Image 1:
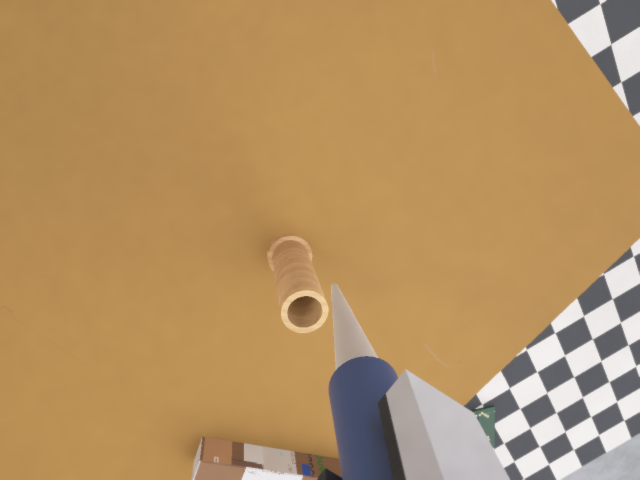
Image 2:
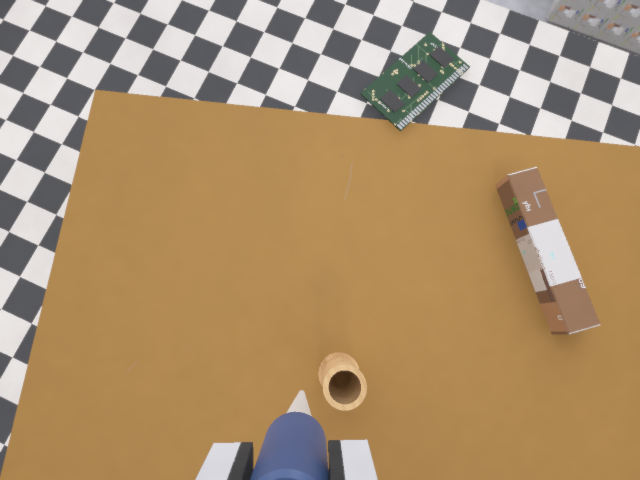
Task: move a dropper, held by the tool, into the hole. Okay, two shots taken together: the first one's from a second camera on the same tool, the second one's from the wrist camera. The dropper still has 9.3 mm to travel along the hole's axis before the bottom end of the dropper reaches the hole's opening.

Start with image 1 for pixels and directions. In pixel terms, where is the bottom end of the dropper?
[334, 286]

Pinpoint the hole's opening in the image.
[304, 312]

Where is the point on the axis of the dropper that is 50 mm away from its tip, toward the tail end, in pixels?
[360, 376]

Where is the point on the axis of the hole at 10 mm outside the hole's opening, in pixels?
[308, 326]

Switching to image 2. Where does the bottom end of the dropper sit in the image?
[301, 393]

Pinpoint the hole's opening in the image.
[344, 387]

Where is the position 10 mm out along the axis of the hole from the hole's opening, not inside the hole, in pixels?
[346, 390]

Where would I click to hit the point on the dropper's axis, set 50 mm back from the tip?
[295, 438]

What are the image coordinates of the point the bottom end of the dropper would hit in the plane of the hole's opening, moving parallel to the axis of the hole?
[302, 390]

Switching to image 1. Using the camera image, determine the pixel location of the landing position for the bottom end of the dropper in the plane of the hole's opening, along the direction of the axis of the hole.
[329, 274]

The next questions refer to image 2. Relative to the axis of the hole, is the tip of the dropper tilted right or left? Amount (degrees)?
left, 1 degree

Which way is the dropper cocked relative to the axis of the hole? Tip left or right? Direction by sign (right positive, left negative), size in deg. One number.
-1

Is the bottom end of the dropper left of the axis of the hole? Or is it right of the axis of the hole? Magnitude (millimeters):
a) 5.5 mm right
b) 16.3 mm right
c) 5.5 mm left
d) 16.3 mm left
d

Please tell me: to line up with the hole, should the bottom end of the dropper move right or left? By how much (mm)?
right, 16.3 mm

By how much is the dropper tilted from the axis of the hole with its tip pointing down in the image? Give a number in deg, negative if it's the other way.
-5

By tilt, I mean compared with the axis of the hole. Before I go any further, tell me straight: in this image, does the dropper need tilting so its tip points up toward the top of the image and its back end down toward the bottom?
No

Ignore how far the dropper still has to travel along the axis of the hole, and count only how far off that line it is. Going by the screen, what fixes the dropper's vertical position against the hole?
Bring it higher

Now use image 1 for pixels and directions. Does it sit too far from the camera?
No.

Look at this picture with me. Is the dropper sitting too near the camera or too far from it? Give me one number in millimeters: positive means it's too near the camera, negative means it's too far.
+10.6 mm
